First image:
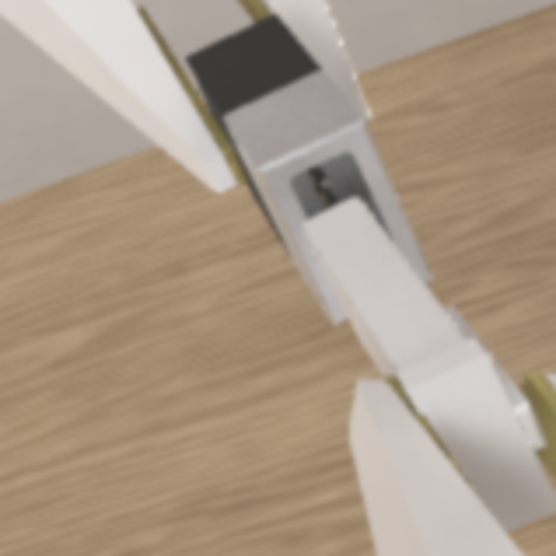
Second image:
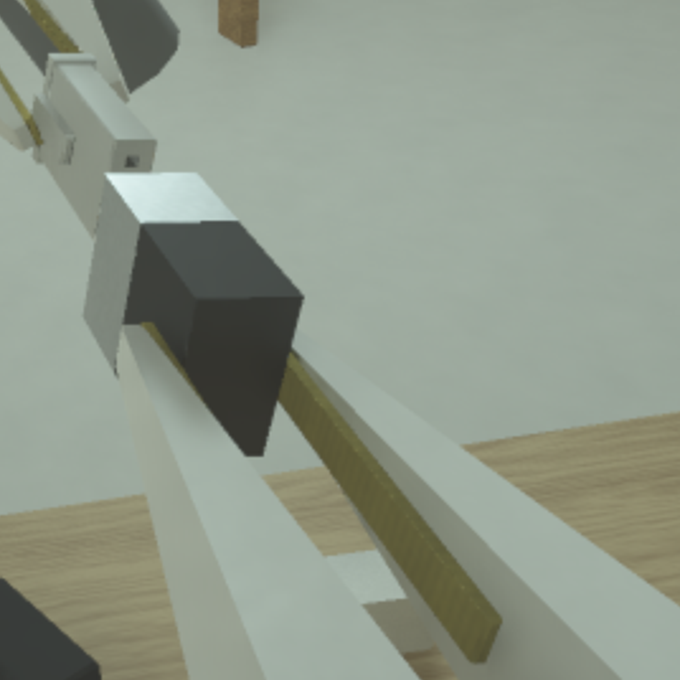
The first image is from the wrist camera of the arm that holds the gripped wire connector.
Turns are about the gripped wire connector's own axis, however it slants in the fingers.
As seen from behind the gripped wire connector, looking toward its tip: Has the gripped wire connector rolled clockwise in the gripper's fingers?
No
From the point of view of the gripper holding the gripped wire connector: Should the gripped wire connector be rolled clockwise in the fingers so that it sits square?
Yes
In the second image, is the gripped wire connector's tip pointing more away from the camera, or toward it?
Toward
